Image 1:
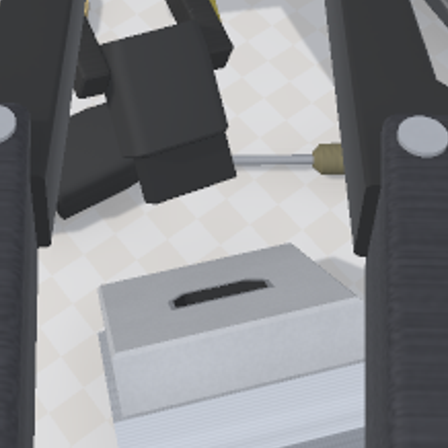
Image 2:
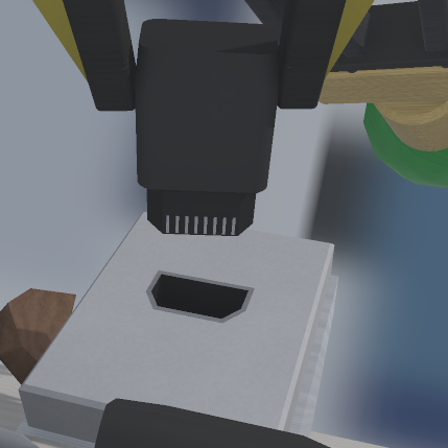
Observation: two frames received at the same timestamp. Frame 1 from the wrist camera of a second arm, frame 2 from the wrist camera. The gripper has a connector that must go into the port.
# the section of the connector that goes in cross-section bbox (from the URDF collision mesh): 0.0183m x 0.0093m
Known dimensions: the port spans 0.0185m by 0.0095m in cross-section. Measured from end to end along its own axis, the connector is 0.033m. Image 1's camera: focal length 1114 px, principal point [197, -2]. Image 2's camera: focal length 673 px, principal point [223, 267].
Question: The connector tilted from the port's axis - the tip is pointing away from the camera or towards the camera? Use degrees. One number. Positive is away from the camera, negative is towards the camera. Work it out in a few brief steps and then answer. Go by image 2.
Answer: Tip at [200, 219]
30 mm back along its center line: [208, 52]
If it were straight, that would be at [195, 49]
The difference has a component of 2.7 px towards the camera
At about 2.53 px/mm, that's 2.7 / 2.53 = 1.1 mm
Its back end leans asin(1.1 / 30) = 2° that way, so its tip points away from the camera
Final answer: 2

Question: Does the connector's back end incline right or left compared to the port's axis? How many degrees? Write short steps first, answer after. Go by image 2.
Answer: Tip at [200, 219]
30 mm back along its center line: [208, 52]
If it were straight, that would be at [195, 49]
The difference has a component of 12.1 px right
At about 6.86 px/mm, that's 12.1 / 6.86 = 1.8 mm
Its back end leans asin(1.8 / 30) = 3° that way, so its tip points left
Final answer: 3° right

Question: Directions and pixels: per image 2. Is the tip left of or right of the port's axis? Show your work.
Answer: Tip at [200, 219], port at [196, 297]
Gap along the axis ≈ 20.5 mm
Pushed straight in, it lands at [202, 307]
Its miss has a component of 5.2 px right
Scale that way ≈ 5.14 px/mm
Offset = 5.2 / 5.14 = 1.0 mm
Final answer: Right

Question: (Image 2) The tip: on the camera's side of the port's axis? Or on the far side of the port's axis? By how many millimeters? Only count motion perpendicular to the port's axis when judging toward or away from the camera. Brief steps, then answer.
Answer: Image 2: tip at [200, 219], port at [196, 297]
Image 1: tip at [187, 190], port at [219, 292]
Let g be the gap along the axis, d the offset away from image 2's camera, and s the offset to the right in image 2
s ≈ 1.0 mm
In image 2 it looks 13.4 mm out along the axis: 0.76 g + 0.65 d = 13.4
In image 1 it looks 20.5 mm out along the axis: 0.97 g - 0.21 d - 0.1 s = 20.5
Solving: g = 20.5 mm, d = -3.4 mm
Final answer: 3.4 mm to the camera's side

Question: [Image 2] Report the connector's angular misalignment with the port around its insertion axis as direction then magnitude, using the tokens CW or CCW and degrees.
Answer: CCW 18

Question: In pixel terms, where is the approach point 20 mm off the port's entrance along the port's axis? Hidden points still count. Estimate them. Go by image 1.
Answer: [199, 192]

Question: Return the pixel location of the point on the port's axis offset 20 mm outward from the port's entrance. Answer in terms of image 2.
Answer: [194, 212]

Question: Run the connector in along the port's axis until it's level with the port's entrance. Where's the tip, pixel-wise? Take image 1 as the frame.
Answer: [207, 291]

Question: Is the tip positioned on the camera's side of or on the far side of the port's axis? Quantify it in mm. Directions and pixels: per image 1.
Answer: 2.5 mm to the far side

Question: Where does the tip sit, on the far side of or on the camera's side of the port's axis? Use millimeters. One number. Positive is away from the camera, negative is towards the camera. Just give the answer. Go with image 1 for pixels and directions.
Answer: 2.5
